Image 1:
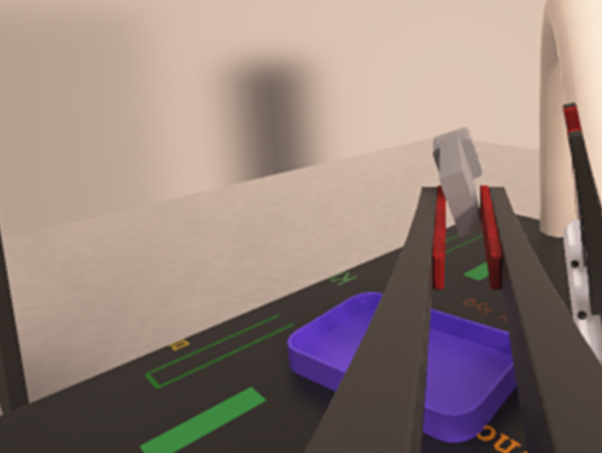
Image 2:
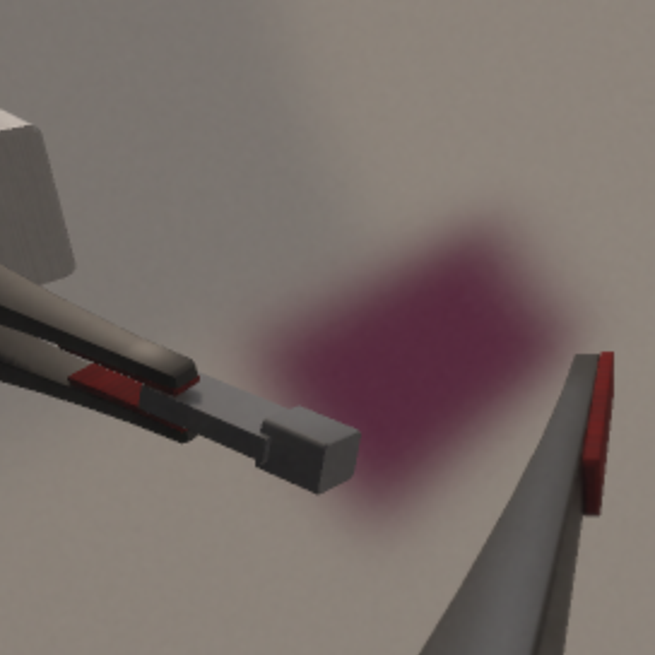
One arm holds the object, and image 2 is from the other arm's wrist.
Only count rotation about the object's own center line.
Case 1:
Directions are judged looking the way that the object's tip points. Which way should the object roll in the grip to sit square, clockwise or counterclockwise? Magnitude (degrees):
19.1° clockwise
